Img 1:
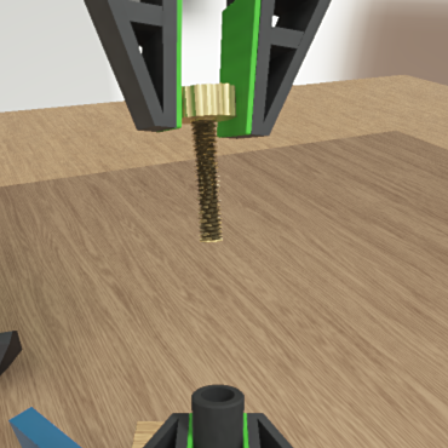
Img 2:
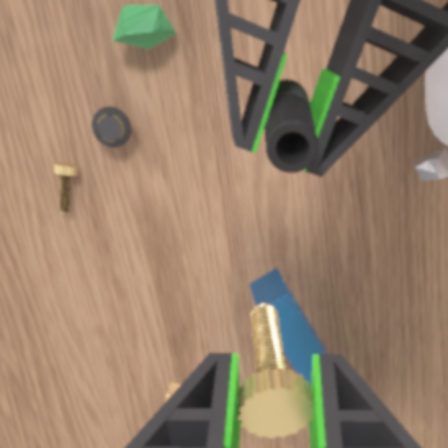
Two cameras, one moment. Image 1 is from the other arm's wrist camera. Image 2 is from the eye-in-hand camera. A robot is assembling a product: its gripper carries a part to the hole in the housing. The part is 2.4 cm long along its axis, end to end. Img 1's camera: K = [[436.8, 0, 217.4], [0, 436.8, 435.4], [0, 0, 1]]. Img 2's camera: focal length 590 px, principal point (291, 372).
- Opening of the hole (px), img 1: (217, 394)
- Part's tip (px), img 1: (211, 241)
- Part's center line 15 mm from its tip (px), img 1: (205, 154)
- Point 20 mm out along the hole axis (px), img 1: (217, 285)
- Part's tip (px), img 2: (264, 313)
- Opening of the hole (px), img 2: (292, 148)
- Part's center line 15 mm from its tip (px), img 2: (271, 371)
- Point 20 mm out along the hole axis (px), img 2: (299, 198)
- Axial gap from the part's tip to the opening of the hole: 24.3 mm
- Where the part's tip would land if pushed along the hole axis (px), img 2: (261, 243)
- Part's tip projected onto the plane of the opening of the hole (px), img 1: (212, 354)
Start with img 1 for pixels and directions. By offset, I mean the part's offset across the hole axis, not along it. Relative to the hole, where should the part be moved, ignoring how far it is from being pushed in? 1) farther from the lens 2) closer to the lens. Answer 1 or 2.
2
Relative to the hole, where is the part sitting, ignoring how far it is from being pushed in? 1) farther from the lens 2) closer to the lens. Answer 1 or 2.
1
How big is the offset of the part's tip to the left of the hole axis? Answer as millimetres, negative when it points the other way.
1.2
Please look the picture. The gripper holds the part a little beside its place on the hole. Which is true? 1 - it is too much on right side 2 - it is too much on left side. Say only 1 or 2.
2
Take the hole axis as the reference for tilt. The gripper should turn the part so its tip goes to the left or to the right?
So the tip goes to the left.
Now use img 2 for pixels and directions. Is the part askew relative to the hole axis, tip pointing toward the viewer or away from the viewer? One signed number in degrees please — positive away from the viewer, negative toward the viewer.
-2
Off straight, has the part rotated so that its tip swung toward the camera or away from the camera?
Toward the camera
